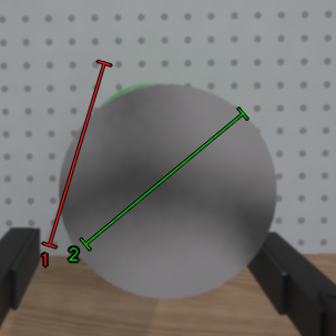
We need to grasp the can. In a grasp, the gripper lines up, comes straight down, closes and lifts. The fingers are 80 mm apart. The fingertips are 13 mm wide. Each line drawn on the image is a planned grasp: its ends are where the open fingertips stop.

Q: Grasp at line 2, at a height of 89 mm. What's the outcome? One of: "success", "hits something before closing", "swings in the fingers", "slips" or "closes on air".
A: success
